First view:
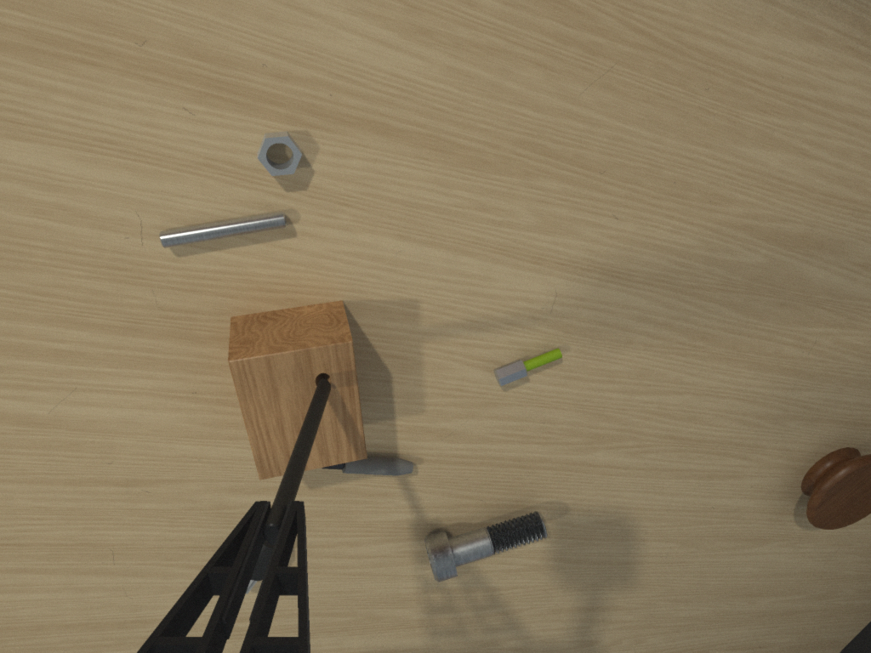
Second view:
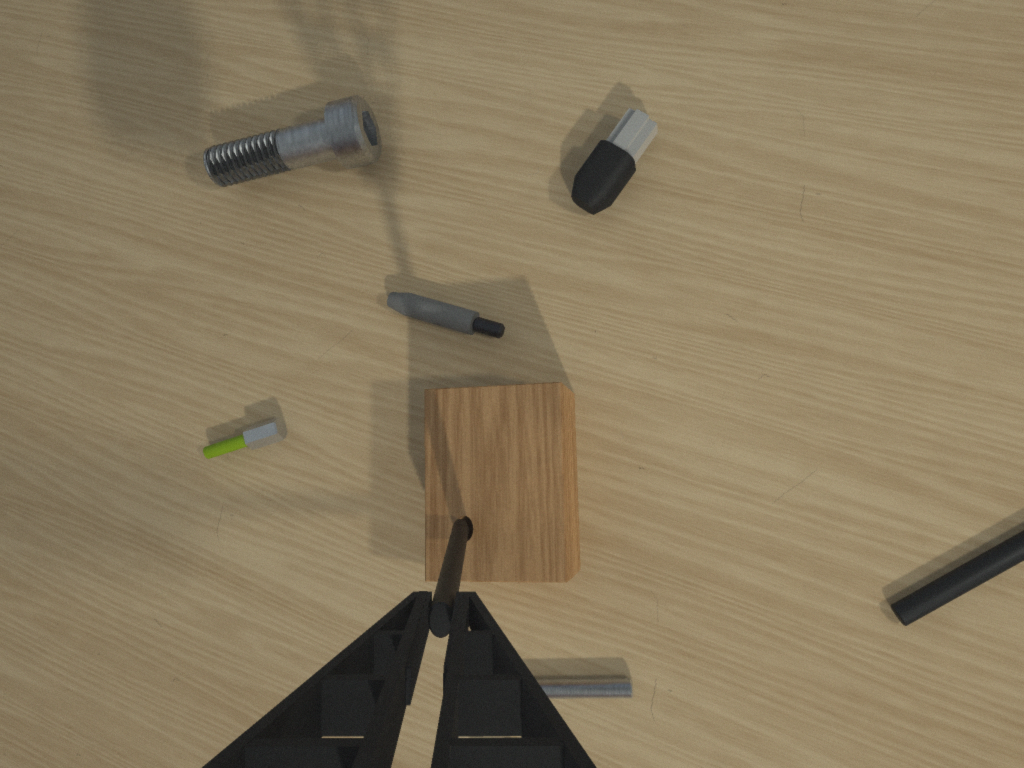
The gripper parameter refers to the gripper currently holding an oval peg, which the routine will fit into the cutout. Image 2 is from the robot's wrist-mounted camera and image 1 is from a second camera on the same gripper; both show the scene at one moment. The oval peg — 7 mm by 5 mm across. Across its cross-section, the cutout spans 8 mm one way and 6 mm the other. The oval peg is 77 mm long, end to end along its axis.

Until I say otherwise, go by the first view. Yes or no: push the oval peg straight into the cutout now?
No. Tilt the oval peg's back end 14° right and 9° to the far side, pivoting on its tip. Roll it 3° counterclockwise, as seen from its back end. Then slide it straight in.
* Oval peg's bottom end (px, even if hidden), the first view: (324, 386)
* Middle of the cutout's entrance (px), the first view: (323, 381)
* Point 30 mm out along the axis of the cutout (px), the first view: (331, 434)
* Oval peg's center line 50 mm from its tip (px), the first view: (295, 470)
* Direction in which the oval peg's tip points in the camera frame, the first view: [0.00, -0.40, 0.92]
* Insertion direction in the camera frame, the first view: [-0.25, -0.52, 0.82]
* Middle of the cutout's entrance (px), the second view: (463, 528)
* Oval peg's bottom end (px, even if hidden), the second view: (460, 530)
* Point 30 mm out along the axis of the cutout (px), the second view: (431, 536)
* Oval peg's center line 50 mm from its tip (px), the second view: (449, 579)
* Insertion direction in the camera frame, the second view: [0.22, 0.13, 0.97]
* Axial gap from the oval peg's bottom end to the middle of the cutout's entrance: 3 mm
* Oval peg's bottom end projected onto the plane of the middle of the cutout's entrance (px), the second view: (463, 529)
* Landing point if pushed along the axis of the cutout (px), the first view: (323, 381)

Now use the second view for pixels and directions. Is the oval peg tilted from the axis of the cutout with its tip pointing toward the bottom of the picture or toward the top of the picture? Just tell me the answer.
Up

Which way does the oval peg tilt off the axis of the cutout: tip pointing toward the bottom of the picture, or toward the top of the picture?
Up
